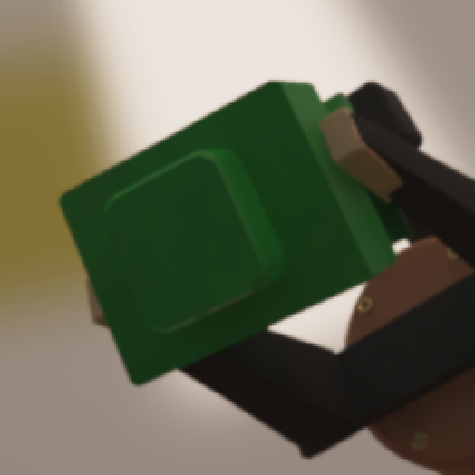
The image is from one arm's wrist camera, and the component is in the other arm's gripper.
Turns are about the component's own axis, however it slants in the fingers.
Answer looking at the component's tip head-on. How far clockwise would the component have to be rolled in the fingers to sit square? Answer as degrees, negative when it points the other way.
-6
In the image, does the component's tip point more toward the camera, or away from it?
toward
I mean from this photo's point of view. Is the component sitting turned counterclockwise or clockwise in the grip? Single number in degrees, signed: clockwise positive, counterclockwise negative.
6
